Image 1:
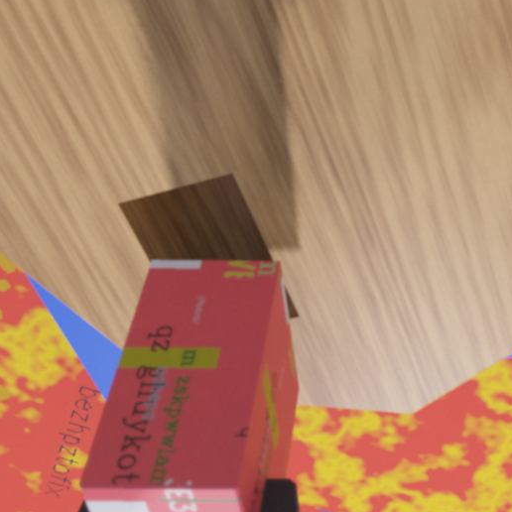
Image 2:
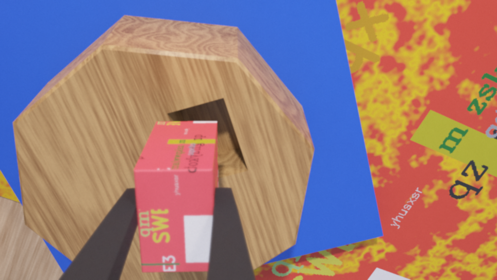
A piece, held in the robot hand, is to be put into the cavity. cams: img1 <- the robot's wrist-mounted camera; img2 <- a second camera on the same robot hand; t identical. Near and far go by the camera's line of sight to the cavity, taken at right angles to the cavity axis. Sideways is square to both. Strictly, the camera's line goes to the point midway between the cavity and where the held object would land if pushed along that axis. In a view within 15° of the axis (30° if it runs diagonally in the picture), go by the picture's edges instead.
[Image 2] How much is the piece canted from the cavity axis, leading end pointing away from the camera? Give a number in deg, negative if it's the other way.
+9

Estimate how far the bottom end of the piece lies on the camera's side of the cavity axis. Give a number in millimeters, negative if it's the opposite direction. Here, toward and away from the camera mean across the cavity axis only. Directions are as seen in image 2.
+0.2

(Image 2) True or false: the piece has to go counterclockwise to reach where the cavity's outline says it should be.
True.

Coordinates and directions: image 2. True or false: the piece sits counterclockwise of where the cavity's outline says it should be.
False.
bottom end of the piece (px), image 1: (230, 326)
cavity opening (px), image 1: (211, 262)
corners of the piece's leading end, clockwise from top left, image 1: (152, 258), (280, 259), (299, 386), (185, 385)
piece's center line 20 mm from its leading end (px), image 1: (205, 436)
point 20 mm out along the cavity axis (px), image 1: (184, 341)
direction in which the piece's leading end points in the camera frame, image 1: [0.01, -0.67, 0.74]
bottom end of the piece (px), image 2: (188, 163)
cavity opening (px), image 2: (209, 143)
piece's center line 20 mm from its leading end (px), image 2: (182, 191)
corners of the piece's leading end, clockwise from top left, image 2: (156, 121), (217, 120), (218, 203), (161, 204)
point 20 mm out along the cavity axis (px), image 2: (206, 175)
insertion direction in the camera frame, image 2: [-0.03, -0.47, 0.88]
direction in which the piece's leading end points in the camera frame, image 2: [-0.03, -0.33, 0.94]
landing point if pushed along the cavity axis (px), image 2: (192, 140)
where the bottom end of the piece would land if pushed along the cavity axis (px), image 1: (247, 267)
